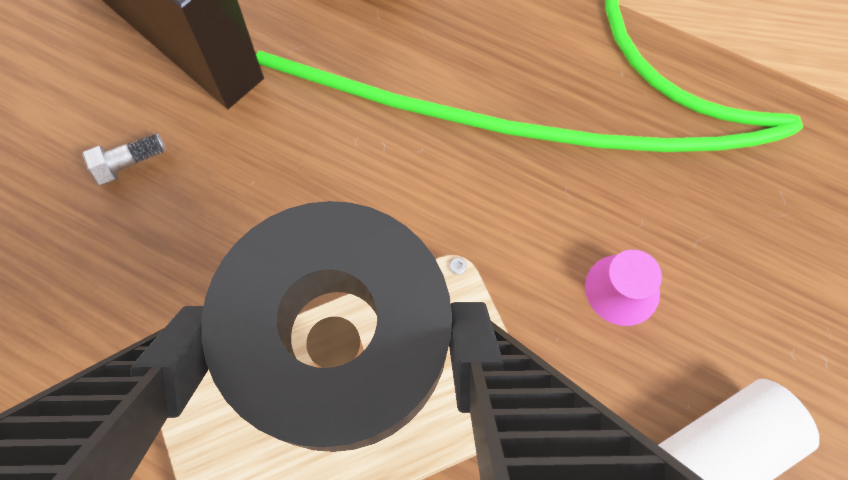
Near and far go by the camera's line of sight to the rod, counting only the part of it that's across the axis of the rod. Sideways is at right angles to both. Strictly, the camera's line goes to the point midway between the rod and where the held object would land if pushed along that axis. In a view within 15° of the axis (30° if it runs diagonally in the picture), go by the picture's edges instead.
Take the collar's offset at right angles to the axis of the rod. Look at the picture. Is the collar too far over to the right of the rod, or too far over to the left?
right

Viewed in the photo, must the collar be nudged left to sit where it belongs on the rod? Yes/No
Yes

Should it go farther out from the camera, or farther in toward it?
Farther out from the camera, 0.9 mm.

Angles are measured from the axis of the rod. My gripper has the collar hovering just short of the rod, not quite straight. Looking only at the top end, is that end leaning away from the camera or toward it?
Toward the camera.
